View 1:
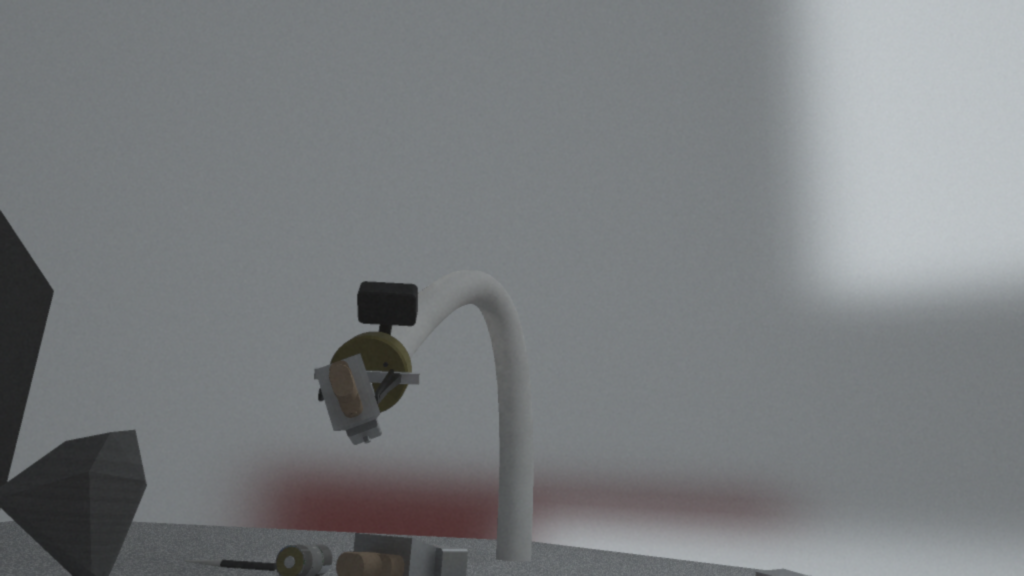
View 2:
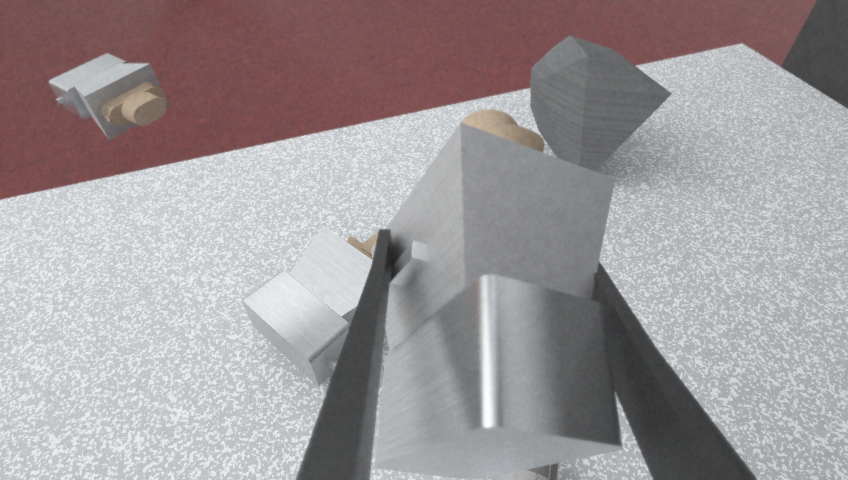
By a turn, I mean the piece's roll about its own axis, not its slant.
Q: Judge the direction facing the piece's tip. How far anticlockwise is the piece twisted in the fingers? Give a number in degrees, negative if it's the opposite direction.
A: 24
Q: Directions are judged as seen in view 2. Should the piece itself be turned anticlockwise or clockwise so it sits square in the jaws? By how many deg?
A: 24° anticlockwise
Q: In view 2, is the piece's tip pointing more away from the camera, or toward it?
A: away
